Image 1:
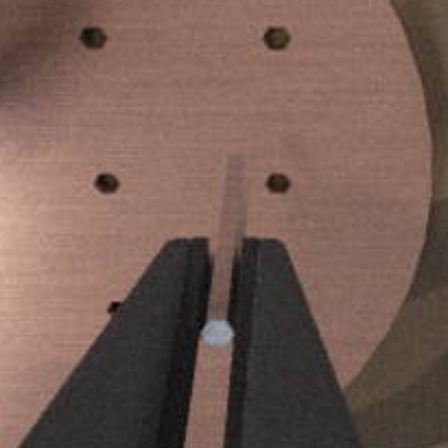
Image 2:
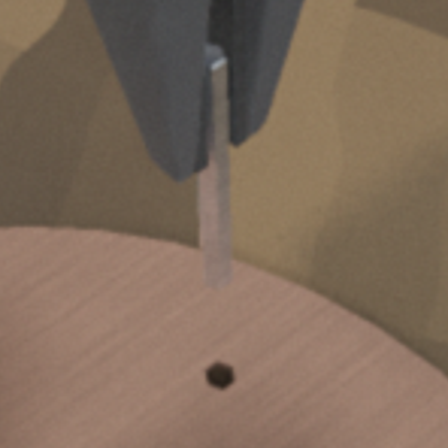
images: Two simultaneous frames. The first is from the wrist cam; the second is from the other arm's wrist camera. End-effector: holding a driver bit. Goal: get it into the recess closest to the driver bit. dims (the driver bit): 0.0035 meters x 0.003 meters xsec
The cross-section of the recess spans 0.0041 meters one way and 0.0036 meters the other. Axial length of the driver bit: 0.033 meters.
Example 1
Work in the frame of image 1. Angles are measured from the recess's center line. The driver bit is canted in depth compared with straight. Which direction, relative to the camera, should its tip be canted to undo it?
Toward the camera

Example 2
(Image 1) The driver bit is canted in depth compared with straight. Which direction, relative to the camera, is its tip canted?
Away from the camera

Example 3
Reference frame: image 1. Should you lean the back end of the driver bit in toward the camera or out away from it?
away

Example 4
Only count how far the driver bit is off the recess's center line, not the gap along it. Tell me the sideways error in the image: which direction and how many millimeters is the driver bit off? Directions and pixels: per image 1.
Left, 4 mm
